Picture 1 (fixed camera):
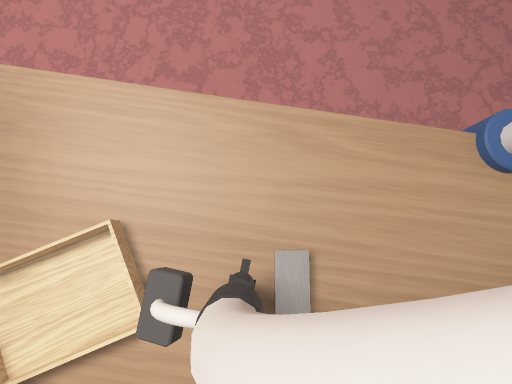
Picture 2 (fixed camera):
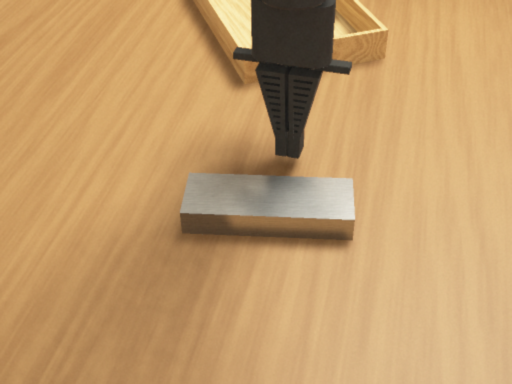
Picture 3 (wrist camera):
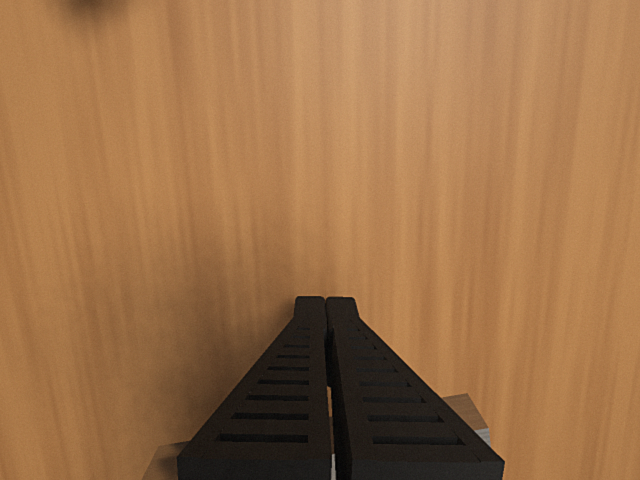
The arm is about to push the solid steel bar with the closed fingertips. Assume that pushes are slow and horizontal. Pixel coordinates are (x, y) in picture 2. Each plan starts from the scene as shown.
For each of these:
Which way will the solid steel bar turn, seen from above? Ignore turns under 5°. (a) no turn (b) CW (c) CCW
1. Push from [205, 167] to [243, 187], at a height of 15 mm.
c
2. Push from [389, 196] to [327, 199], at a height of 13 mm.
a
